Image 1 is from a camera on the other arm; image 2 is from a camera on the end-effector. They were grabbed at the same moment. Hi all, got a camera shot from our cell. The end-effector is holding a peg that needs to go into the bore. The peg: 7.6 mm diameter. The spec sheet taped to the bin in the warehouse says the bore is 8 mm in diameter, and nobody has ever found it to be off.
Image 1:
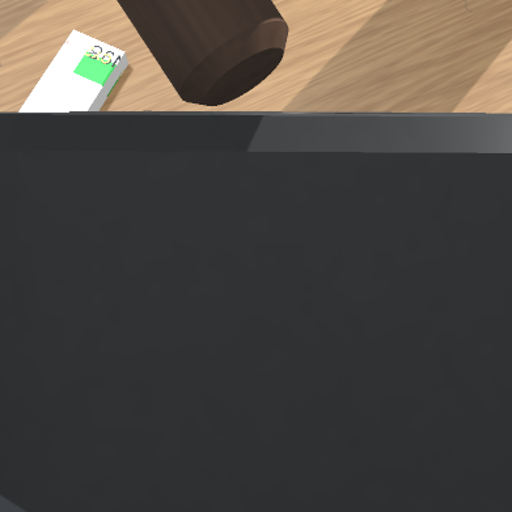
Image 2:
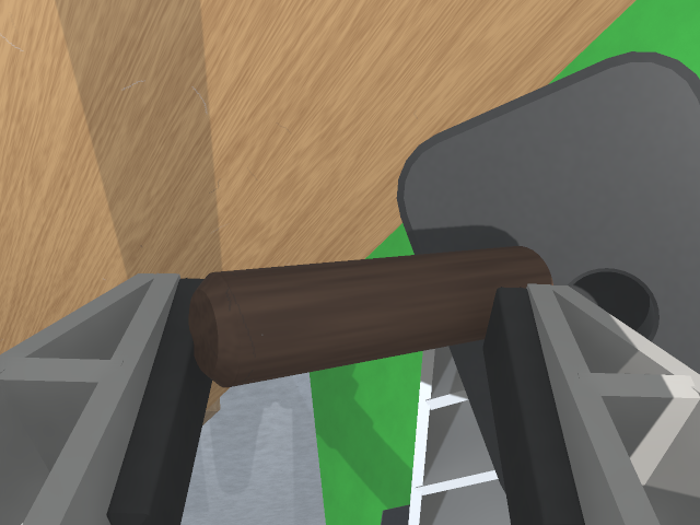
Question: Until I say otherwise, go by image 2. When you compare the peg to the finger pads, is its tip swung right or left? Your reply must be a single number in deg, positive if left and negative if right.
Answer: -57
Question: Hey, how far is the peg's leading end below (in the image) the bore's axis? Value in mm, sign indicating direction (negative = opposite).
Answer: -2.5
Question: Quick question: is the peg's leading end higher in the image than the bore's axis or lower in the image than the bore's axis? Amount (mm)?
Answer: Higher, 2.5 mm
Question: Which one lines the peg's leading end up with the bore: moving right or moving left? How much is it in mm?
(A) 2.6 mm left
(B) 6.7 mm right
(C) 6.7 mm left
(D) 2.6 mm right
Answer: B
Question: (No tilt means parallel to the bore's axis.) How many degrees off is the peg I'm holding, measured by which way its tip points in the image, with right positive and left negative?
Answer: 36°
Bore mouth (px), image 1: (334, 113)
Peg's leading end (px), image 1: (244, 77)
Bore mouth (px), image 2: (606, 316)
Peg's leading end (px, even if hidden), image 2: (528, 287)
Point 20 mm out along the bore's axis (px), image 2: (604, 377)
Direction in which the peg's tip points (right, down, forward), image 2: [0.84, -0.07, 0.54]
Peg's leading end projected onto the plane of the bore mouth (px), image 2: (530, 284)
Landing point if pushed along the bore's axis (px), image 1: (245, 112)
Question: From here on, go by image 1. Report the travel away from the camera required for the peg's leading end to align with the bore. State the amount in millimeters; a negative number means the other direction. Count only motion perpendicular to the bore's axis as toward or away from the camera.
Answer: -5.0
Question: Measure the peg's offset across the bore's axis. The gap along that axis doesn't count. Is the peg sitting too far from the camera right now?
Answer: Yes
